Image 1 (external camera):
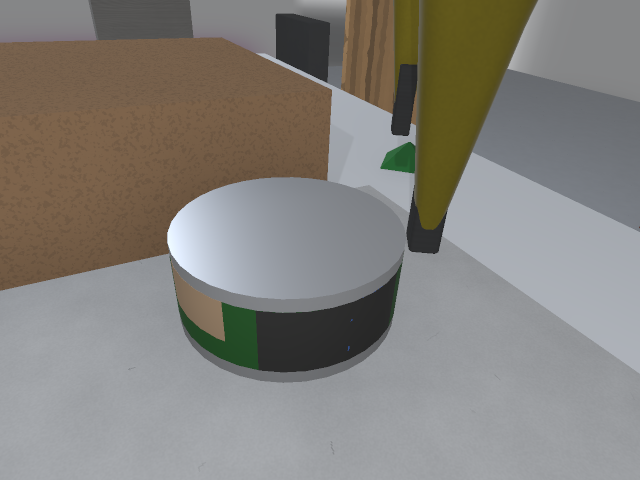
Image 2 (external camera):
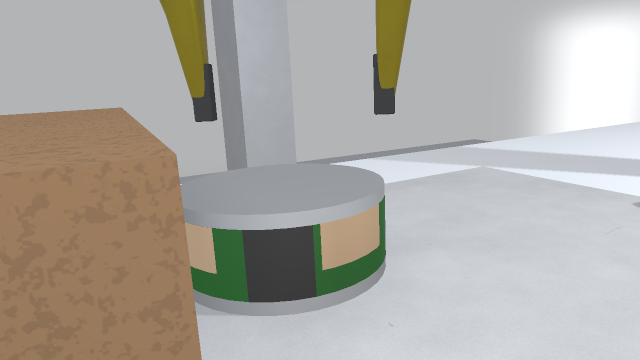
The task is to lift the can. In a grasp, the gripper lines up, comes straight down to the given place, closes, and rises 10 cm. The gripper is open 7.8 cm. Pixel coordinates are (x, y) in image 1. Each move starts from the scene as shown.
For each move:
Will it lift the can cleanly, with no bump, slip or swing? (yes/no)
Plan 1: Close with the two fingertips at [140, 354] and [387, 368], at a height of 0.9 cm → no
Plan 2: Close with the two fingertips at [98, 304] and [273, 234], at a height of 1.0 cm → no
